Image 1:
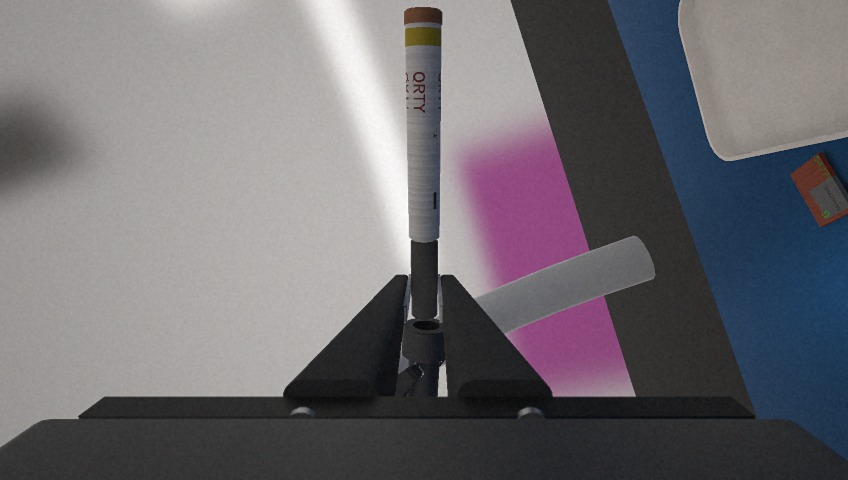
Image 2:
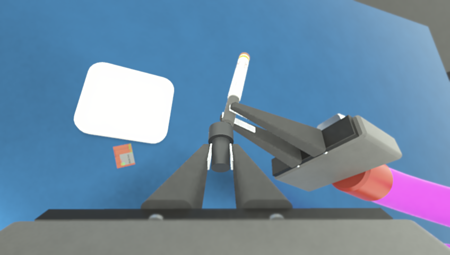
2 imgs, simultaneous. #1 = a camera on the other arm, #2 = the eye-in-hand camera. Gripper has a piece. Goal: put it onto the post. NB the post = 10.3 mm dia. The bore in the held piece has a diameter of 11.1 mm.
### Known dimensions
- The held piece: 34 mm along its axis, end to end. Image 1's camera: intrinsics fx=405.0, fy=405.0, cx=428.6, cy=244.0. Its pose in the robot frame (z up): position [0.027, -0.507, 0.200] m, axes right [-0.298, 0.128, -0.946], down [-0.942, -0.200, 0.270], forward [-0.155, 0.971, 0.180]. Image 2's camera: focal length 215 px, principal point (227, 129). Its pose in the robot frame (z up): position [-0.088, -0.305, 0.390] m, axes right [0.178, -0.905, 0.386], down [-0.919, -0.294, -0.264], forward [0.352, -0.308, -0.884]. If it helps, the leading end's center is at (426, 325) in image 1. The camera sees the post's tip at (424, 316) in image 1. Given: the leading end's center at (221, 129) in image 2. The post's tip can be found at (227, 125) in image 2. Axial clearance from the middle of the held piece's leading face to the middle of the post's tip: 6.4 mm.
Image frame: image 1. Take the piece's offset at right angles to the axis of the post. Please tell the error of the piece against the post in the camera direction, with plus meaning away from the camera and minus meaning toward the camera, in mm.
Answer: +3.8 mm
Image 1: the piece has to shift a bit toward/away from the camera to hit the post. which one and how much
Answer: toward, 3.8 mm
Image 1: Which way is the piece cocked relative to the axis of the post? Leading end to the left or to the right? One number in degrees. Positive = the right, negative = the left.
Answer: 3
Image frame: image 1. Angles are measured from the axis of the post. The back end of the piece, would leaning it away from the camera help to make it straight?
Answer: Yes
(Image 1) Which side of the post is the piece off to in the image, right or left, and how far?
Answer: Right, 0.7 mm
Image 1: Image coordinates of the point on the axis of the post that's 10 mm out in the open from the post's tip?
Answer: (424, 338)
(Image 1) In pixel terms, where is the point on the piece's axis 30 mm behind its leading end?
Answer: (422, 392)
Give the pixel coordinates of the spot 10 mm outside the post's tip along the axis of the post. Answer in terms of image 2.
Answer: (224, 134)
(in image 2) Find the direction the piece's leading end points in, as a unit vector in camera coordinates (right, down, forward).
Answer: [-0.01, -0.78, 0.62]
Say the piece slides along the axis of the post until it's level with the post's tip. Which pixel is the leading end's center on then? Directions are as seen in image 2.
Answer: (222, 123)
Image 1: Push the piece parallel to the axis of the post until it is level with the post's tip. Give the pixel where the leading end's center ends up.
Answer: (426, 311)
